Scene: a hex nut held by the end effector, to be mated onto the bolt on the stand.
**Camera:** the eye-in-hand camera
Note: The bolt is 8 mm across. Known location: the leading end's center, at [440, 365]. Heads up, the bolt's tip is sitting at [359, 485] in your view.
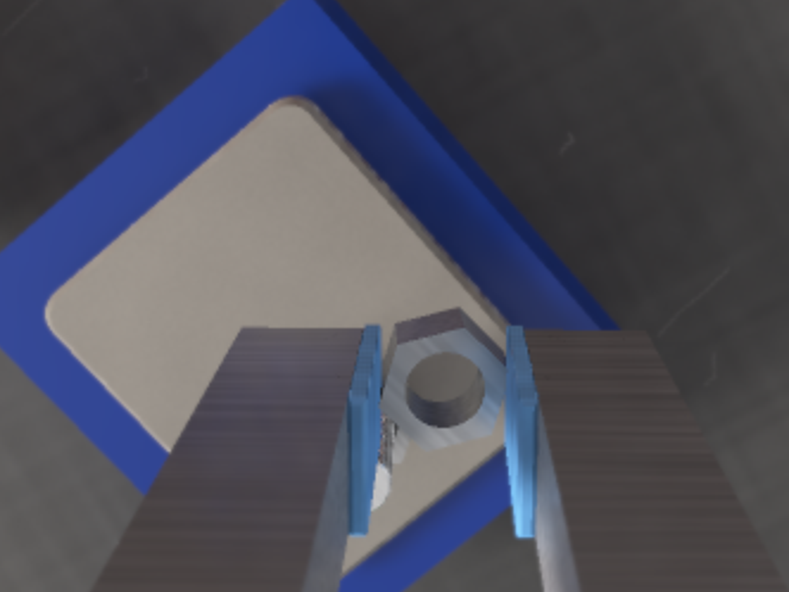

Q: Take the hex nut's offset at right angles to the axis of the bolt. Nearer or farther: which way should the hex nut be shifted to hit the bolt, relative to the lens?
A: Farther
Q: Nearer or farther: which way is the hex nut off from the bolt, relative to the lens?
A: Nearer
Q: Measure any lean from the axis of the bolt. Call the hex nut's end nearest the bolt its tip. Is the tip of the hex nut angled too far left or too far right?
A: Too far left
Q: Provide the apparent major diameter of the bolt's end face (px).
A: 63 px
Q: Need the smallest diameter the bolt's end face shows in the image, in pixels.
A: 59 px
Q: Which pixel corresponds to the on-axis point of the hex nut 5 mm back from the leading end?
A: [443, 383]
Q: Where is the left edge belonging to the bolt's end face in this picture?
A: [327, 484]
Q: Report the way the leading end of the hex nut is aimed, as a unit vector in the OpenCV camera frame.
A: [-0.09, -0.22, 0.97]
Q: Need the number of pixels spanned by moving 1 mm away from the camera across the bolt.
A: 7.7
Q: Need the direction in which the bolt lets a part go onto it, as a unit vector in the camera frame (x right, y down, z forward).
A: [-0.02, -0.18, 0.98]
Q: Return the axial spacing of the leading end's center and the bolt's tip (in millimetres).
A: 6 mm
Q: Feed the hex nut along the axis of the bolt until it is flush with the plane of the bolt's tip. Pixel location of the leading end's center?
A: [439, 347]
